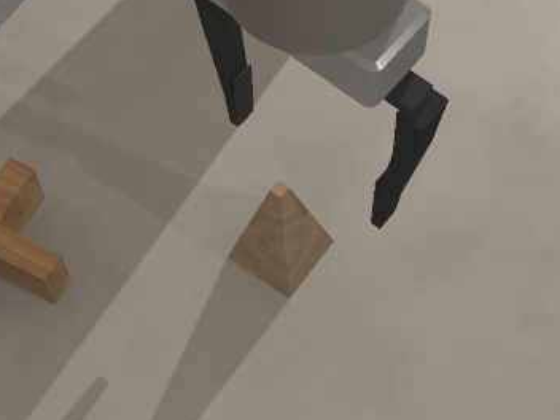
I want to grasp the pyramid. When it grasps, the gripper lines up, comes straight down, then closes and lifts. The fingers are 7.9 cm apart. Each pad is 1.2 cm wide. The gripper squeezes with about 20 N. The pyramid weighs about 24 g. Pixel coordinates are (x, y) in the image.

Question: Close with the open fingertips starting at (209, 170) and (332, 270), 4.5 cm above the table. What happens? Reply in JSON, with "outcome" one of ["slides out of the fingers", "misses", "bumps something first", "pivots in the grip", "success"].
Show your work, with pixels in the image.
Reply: Way in: clear.
The fingers overlap it by 2.3 cm from their tips.
Width at the pads: 1.7 cm
Once gripped, the pads press on it about 15° from head-on.
Weight: about 24 g
Center of mass: (280, 232), 0.5 cm horizontally from the middle of where it's gripped
The pads can hold that.
Answer: {"outcome": "success"}
